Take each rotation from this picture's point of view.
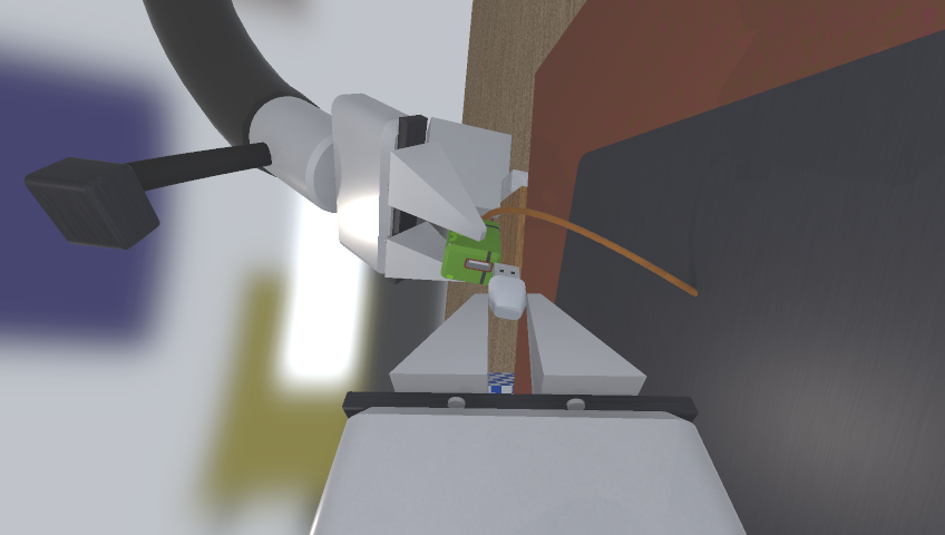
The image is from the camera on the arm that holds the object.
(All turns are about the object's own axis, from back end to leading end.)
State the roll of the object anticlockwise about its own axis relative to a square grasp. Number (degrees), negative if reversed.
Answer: -14
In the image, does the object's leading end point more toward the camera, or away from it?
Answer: Away
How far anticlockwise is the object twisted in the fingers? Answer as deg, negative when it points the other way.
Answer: -14
